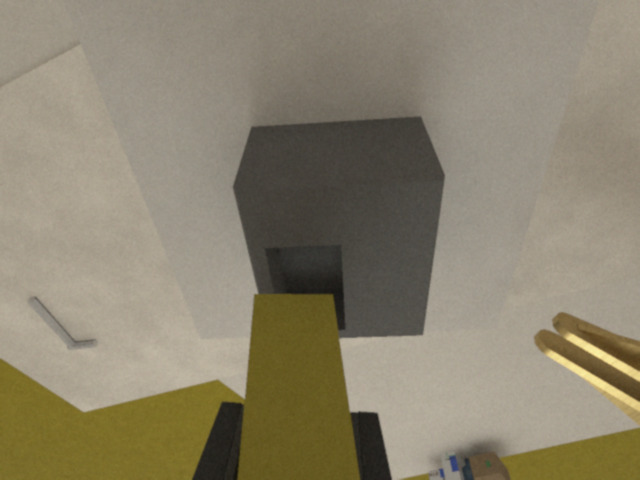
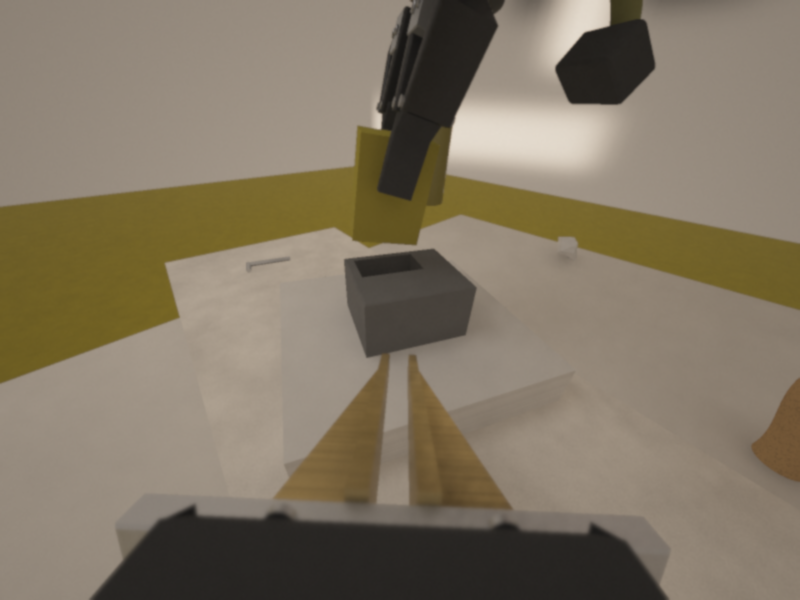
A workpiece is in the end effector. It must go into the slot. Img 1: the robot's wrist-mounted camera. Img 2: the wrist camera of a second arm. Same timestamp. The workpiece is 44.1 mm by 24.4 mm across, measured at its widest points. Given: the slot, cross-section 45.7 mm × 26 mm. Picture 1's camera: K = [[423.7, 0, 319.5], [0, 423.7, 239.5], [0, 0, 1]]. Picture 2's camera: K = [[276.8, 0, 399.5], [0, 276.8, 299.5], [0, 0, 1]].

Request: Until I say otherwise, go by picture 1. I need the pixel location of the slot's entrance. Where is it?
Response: [308, 292]
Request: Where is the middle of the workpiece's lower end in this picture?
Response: [291, 343]
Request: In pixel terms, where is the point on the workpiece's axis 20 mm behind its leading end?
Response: [292, 393]
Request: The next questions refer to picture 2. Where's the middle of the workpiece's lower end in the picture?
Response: [382, 235]
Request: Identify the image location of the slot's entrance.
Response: [388, 264]
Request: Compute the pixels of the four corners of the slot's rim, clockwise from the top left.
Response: [353, 260], [410, 253], [424, 268], [362, 277]
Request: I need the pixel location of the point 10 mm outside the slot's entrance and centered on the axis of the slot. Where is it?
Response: [388, 252]
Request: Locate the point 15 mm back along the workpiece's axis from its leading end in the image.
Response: [385, 214]
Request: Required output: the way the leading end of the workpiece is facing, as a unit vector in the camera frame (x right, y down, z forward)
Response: [-0.17, 0.79, 0.59]
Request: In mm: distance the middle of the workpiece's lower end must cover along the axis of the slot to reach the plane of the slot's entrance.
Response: 20.7 mm
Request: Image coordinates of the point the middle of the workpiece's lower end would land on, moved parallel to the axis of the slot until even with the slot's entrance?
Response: [382, 261]
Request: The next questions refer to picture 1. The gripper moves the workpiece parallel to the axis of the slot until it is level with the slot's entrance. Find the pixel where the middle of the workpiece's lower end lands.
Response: [294, 298]
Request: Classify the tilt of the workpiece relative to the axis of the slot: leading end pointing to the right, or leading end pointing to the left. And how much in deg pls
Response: Left, 4.3°
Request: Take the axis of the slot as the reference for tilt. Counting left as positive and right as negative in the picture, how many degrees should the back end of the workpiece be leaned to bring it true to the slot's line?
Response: 4.3°
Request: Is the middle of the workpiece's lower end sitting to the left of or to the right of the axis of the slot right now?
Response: Left
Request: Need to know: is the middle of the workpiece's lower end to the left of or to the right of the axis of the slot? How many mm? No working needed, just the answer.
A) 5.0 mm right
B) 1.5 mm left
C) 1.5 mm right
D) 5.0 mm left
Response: D
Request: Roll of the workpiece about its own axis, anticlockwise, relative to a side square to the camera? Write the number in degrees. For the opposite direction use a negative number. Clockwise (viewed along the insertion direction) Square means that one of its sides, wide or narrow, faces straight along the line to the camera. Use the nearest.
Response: -2.7
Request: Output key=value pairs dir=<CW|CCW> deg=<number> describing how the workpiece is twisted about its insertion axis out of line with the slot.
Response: dir=CW deg=8.2
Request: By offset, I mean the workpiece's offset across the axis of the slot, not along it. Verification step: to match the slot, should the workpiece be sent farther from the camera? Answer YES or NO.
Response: NO
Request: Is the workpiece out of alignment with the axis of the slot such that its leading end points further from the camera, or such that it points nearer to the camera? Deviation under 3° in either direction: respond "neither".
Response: Further
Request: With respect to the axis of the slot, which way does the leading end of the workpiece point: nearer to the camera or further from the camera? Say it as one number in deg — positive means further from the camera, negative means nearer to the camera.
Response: 6.9
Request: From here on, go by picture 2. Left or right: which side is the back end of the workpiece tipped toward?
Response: Right
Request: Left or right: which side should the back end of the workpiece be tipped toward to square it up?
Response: Left
